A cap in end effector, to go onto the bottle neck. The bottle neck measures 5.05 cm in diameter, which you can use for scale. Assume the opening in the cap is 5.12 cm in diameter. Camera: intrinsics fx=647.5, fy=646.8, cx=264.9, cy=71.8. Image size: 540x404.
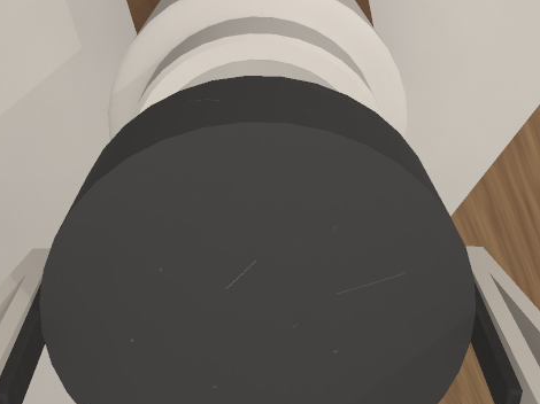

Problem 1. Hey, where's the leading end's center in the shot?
[258, 246]
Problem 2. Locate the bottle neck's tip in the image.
[258, 163]
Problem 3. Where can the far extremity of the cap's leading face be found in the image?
[258, 390]
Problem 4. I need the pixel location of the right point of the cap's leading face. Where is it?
[439, 245]
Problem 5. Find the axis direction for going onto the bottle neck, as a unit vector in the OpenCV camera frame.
[-0.01, -0.32, 0.95]
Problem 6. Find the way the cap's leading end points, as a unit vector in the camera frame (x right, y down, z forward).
[-0.01, -0.32, 0.95]
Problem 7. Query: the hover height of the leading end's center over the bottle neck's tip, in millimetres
28 mm
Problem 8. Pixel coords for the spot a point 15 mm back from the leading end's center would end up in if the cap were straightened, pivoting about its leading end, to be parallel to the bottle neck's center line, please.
[258, 314]
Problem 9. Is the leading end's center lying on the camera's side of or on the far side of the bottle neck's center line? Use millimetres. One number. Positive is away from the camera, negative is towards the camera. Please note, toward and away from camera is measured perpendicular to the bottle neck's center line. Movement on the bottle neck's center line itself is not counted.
0
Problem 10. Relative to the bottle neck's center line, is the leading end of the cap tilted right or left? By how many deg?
0°
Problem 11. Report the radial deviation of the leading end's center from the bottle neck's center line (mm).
0 mm
